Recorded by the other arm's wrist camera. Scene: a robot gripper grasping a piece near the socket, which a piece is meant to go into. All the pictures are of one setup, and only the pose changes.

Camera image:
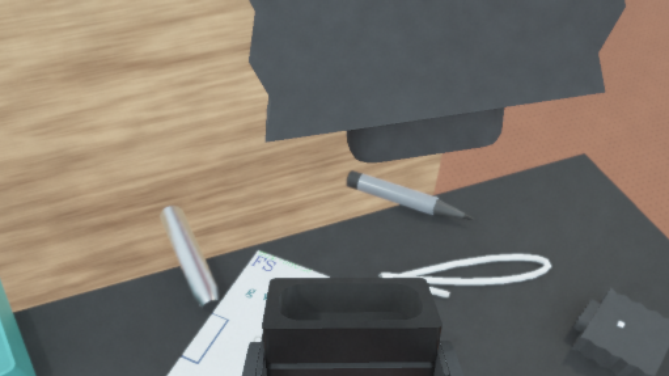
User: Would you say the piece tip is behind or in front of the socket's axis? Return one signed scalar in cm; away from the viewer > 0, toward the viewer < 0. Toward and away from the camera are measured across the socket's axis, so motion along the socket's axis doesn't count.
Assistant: +1.4
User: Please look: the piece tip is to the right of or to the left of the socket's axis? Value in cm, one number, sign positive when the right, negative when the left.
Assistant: +1.2
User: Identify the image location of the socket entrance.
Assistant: (350, 300)

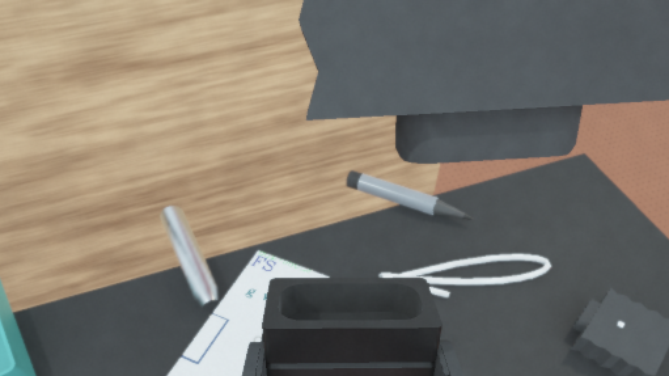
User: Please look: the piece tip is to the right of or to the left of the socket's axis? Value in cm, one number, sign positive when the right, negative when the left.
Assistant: +2.1
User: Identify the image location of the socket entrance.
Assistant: (350, 300)

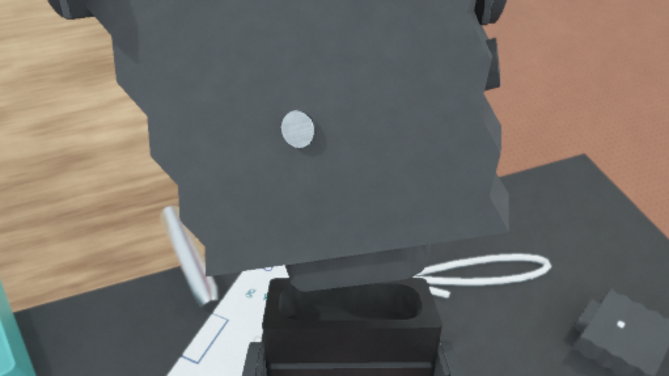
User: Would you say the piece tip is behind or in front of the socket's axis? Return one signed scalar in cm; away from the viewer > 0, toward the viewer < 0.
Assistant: +0.2
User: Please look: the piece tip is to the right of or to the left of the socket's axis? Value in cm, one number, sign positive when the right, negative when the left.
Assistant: +0.2
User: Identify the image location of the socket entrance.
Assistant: (350, 300)

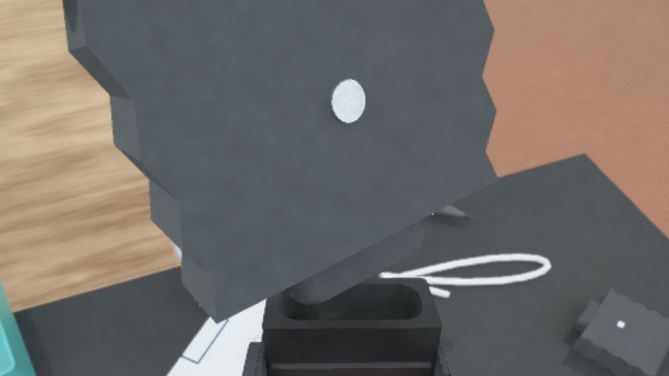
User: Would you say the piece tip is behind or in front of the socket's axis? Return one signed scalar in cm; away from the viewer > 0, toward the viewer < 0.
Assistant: -0.2
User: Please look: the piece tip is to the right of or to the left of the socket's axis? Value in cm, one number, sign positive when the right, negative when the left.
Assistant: 0.0
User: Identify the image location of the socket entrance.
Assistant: (350, 300)

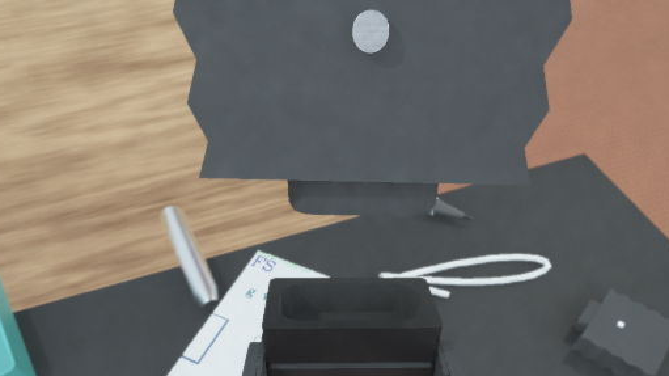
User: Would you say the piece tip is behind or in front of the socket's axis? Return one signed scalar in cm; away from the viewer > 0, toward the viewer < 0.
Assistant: +0.9
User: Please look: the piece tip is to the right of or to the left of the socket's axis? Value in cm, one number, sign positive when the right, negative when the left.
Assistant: +0.2
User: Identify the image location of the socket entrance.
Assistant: (350, 300)

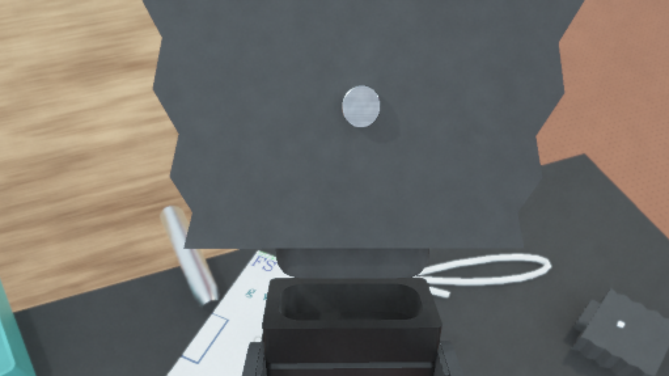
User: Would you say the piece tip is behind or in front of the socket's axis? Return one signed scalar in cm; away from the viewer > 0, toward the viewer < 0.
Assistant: 0.0
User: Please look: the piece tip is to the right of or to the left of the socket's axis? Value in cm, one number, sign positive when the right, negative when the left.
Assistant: 0.0
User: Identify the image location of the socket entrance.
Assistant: (350, 300)

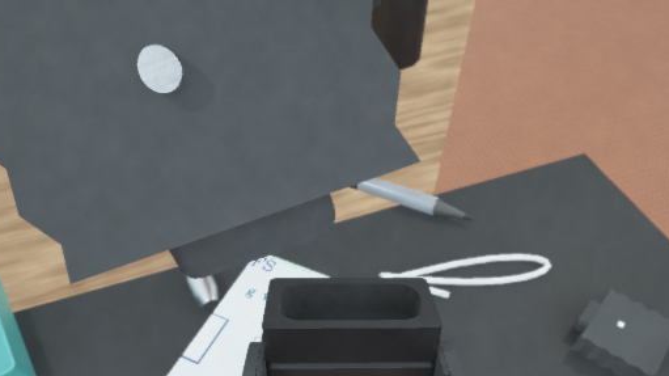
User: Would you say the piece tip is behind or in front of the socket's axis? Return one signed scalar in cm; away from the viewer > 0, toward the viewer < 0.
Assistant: -0.5
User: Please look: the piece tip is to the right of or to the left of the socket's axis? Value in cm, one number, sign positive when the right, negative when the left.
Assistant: -1.7
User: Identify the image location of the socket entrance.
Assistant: (350, 300)

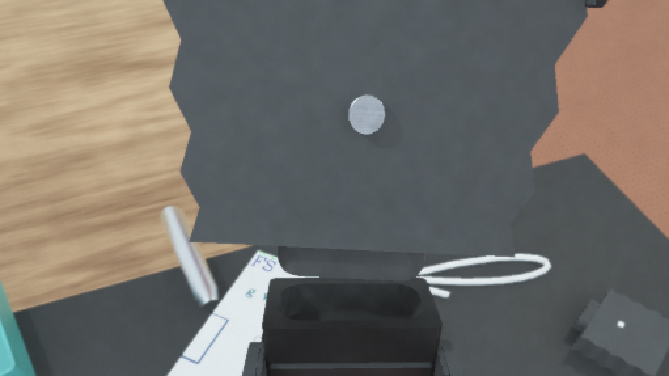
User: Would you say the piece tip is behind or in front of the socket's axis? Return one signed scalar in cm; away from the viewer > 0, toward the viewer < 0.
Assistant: +0.3
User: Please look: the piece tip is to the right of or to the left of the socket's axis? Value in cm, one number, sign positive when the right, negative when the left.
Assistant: 0.0
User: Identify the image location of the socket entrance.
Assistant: (350, 300)
